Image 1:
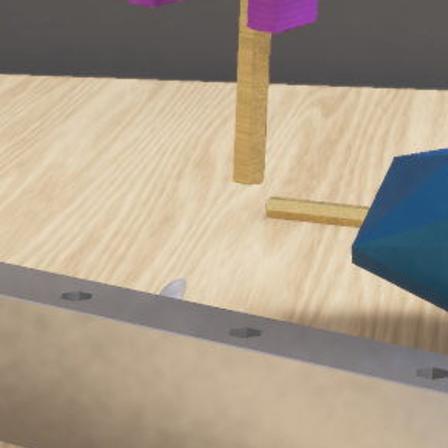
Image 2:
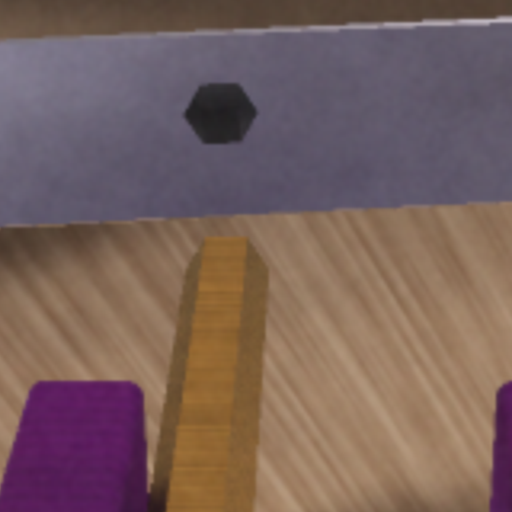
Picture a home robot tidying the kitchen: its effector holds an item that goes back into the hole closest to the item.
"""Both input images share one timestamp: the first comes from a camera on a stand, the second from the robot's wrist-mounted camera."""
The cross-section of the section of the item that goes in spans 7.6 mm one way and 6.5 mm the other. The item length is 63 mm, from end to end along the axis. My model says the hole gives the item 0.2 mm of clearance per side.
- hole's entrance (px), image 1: (244, 332)
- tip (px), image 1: (248, 180)
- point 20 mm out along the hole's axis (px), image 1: (246, 243)
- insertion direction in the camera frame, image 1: [-0.02, 0.99, 0.10]
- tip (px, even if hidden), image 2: (227, 267)
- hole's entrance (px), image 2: (220, 113)
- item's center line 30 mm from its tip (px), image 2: (208, 441)
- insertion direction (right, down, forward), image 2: [-0.07, -0.51, 0.86]
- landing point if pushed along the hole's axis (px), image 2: (218, 114)
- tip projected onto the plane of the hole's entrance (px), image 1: (245, 332)

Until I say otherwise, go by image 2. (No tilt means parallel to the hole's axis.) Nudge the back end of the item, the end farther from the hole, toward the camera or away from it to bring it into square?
Away from it

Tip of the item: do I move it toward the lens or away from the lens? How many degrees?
Toward the lens, 3°

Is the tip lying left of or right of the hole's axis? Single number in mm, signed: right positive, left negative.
-0.2

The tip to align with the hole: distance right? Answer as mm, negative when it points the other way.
0.2
